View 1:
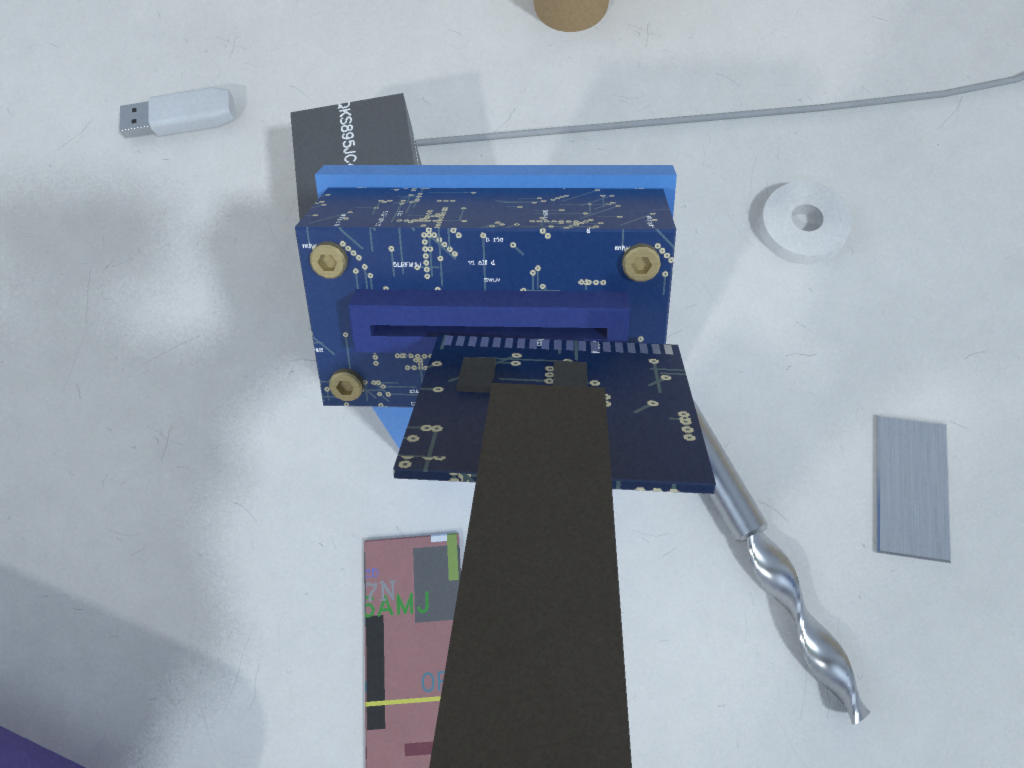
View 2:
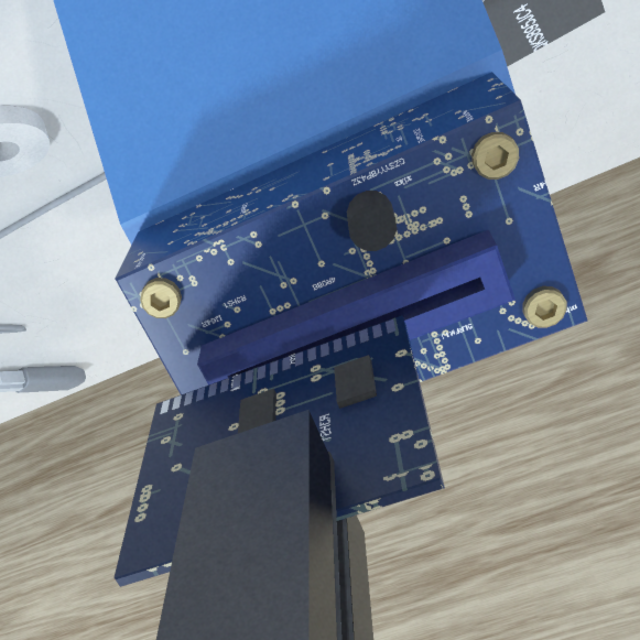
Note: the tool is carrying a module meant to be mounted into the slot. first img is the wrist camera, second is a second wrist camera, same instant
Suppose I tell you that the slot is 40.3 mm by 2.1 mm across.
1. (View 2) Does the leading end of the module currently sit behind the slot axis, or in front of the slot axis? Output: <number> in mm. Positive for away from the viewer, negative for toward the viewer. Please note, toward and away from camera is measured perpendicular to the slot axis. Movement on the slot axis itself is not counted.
3.7
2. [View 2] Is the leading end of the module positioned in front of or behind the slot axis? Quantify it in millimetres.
3.7 mm behind
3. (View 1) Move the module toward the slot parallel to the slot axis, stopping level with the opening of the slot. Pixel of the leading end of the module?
[557, 337]
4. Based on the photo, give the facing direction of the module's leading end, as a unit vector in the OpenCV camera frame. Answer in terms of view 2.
[0.05, -0.54, 0.84]
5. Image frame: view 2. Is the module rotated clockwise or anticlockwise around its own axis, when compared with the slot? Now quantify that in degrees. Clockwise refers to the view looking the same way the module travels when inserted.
2 degrees clockwise
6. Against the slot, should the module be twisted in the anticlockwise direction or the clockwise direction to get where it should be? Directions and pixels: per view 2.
anticlockwise
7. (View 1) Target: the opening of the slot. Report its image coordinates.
[487, 332]
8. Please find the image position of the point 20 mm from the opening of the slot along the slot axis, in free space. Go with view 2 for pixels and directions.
[357, 399]
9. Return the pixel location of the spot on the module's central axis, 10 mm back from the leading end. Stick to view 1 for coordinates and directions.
[556, 371]
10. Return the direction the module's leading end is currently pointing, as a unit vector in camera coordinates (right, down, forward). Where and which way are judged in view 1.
[0.06, -0.48, 0.88]
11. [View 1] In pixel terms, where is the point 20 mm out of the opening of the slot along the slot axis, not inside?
[476, 393]
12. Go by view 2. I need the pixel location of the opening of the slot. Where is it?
[351, 334]
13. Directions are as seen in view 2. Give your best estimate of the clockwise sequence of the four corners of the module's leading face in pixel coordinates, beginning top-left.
[157, 402], [401, 315], [405, 324], [161, 410]
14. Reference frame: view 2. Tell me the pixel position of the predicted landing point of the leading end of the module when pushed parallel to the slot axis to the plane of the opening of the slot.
[277, 358]
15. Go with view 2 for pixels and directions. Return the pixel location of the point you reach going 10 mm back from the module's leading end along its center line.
[275, 399]
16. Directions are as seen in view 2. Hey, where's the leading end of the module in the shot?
[276, 364]
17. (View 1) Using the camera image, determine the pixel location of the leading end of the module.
[557, 343]
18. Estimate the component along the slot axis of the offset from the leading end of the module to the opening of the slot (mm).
2.3
